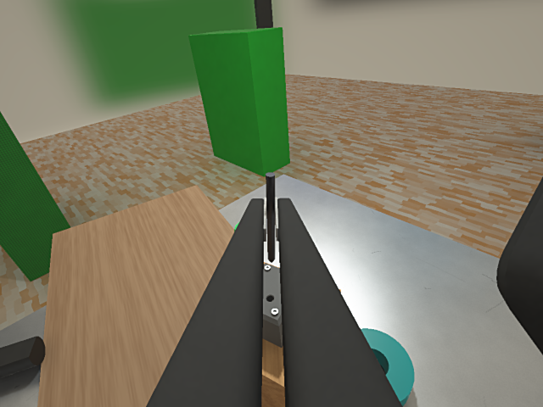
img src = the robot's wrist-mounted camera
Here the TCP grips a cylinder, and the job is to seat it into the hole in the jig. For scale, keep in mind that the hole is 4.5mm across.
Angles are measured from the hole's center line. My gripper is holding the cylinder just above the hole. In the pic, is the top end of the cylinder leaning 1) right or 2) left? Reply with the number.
1
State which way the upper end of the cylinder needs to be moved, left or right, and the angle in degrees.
Left, 4 degrees
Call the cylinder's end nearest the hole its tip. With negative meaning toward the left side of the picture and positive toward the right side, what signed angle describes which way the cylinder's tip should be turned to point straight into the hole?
+4°
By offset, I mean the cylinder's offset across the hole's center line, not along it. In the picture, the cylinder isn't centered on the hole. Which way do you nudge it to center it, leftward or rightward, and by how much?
Leftward, 3.4 mm
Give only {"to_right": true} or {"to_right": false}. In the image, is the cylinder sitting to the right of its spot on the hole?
{"to_right": true}
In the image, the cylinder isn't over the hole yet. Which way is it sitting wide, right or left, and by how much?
Right, 3.4 mm
